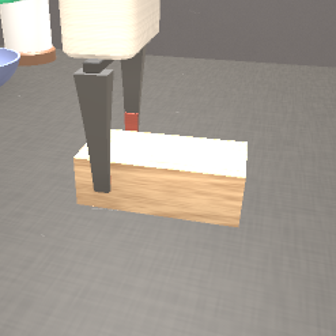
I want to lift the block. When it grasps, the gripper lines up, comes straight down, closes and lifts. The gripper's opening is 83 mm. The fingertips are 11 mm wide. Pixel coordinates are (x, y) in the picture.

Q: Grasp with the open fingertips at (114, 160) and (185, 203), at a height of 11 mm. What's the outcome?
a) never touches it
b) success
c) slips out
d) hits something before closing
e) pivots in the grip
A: d
